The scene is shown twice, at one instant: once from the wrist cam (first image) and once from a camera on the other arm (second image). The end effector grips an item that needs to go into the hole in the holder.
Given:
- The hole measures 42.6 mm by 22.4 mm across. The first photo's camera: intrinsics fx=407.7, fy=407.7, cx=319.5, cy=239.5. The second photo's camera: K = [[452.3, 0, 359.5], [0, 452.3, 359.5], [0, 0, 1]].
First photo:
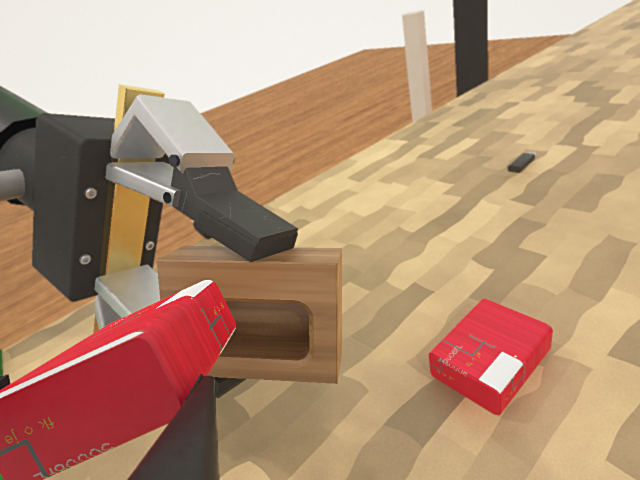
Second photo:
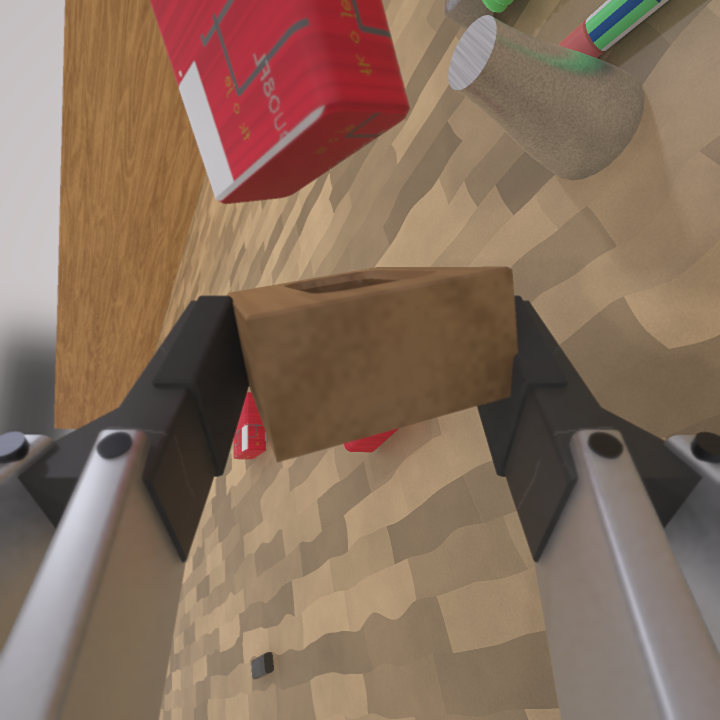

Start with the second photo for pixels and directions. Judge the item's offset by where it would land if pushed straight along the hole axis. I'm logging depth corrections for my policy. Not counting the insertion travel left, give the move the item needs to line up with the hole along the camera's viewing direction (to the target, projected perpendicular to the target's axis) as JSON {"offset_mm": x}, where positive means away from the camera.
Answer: {"offset_mm": 21.0}
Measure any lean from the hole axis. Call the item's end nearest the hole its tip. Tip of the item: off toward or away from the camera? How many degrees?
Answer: Toward, 5.9°
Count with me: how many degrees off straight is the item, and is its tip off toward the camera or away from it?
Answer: 5.9 degrees, toward the camera.
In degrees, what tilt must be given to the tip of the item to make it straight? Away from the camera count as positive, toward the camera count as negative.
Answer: +5.9°
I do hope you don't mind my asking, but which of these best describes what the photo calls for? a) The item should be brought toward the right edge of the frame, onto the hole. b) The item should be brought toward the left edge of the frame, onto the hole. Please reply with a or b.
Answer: a
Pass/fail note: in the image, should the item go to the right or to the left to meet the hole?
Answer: To the right
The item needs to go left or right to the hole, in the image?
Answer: Right
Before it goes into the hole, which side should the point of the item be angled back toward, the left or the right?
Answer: It should be angled back toward the left.
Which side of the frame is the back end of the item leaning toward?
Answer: Left
